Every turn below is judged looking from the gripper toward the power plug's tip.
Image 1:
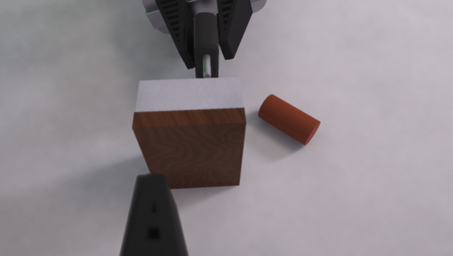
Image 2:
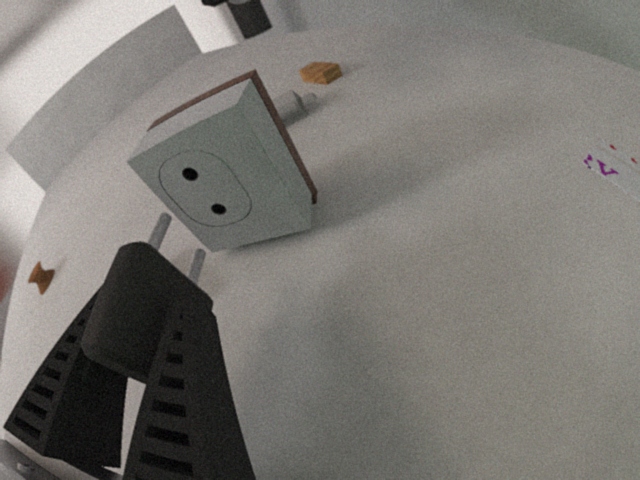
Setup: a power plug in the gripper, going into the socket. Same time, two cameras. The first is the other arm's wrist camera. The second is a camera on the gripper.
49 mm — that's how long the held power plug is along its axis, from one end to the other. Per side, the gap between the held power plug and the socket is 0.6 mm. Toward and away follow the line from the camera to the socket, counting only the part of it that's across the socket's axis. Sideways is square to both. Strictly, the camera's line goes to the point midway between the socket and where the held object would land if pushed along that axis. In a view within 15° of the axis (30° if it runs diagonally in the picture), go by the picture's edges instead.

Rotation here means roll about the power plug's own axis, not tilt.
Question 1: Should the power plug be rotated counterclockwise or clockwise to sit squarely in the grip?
clockwise

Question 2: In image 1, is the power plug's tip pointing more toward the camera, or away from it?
toward

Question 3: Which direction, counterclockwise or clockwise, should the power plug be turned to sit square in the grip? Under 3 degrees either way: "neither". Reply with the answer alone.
clockwise
